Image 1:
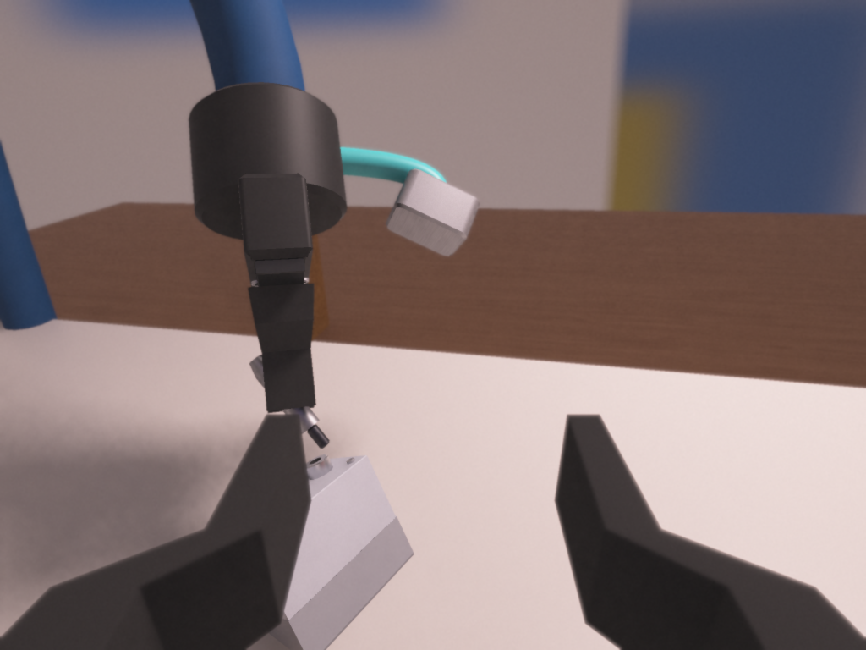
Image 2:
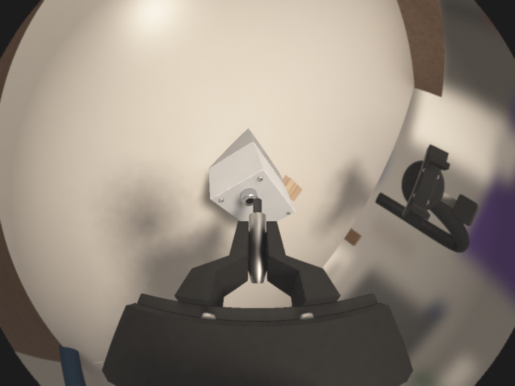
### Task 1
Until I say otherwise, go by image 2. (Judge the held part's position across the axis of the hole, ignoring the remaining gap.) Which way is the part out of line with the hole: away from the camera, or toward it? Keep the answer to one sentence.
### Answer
It is out of line toward the camera.
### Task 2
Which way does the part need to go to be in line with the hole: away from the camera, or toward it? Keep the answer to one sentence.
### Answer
It needs to go away from the camera.
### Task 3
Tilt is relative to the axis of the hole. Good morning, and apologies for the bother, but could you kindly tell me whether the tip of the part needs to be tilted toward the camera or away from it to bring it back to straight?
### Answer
Away
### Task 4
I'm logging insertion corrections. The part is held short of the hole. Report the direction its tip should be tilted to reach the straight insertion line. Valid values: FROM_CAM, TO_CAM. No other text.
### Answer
FROM_CAM
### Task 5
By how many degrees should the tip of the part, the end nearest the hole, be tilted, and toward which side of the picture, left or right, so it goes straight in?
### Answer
13° to the left
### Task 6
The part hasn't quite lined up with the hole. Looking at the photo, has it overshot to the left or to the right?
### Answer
It has overshot to the right.
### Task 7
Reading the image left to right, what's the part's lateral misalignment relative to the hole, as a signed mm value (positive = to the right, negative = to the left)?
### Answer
+5 mm
